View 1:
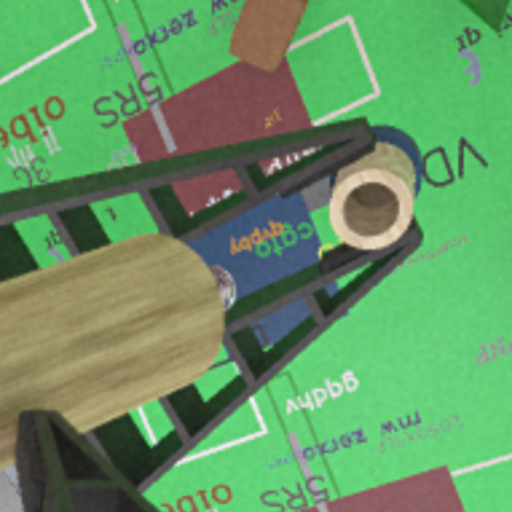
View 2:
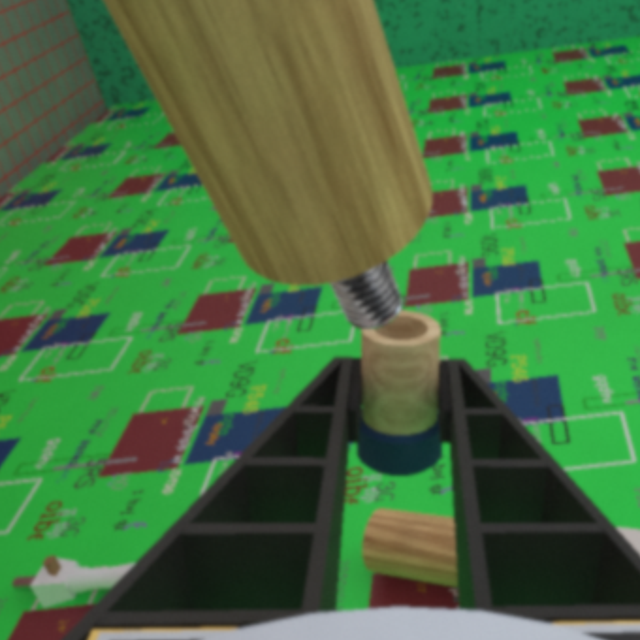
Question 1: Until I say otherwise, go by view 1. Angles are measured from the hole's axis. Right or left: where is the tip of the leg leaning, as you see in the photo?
right
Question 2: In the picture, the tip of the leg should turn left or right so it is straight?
left
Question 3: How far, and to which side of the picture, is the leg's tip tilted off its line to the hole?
25° to the right
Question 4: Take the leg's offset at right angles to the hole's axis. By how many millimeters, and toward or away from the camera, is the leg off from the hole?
17.6 mm away from the camera.
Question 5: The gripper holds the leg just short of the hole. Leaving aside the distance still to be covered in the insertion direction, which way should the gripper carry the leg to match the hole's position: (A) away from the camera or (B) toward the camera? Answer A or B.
B
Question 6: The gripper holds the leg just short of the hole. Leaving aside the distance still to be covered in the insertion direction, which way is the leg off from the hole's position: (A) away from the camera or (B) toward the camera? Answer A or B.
A
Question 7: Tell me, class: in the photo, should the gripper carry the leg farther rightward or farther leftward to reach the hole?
It should carry it farther rightward.
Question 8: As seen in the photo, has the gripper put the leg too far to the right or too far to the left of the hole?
It has put it too far to the left.
